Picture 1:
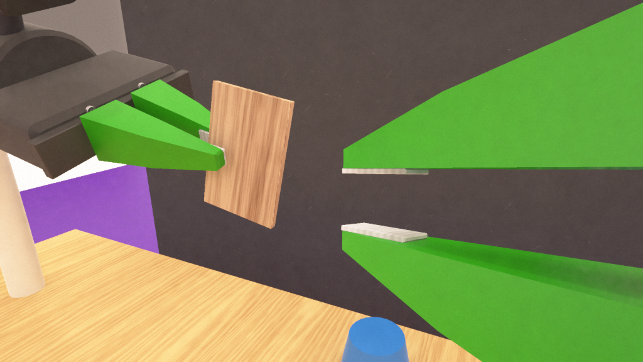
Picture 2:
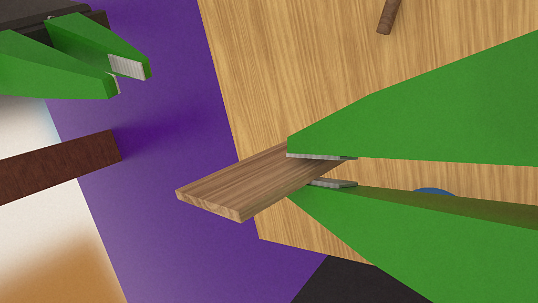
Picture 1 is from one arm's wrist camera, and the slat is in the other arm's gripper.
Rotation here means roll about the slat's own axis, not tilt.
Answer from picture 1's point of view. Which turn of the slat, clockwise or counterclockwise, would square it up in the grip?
counterclockwise
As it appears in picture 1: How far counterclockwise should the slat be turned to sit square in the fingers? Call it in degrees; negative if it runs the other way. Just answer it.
19
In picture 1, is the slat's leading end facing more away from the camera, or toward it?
toward
